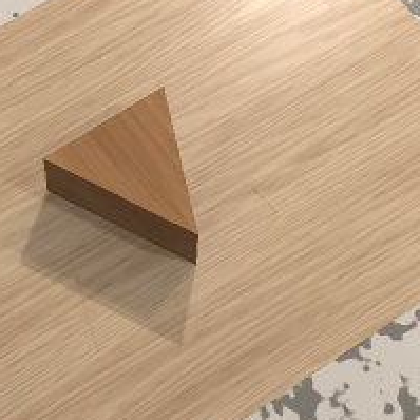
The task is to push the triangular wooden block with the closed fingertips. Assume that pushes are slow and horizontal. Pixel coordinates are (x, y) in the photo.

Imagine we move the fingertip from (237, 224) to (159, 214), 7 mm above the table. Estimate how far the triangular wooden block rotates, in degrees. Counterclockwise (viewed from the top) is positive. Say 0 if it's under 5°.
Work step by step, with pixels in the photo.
In the photo, it goes mostly left.
The center of mass is at (134, 175). Projected to the push's height, it's at (135, 183).
The push's line passes below the center of mass.
Pushing left, below the center of mass, turns it clockwise.
Answer: -30
